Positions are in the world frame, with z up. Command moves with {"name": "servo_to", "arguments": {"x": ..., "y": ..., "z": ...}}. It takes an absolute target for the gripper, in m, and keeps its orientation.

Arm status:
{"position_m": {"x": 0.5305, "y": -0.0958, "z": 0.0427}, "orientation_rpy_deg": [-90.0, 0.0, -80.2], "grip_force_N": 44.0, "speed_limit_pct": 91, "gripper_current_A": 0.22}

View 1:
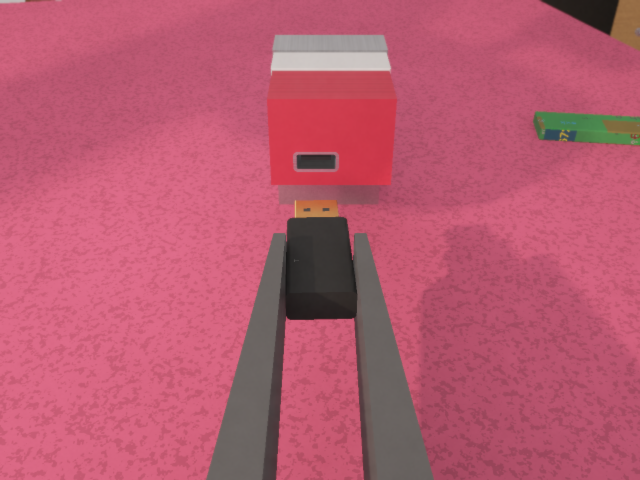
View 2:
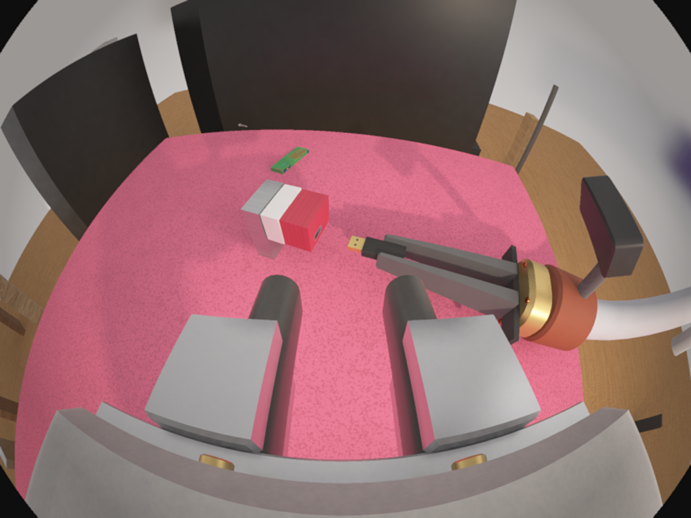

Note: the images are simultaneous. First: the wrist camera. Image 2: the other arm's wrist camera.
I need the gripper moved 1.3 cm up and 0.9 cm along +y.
{"name": "servo_to", "arguments": {"x": 0.5305, "y": -0.0868, "z": 0.0557}}

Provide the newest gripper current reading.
0.22 A
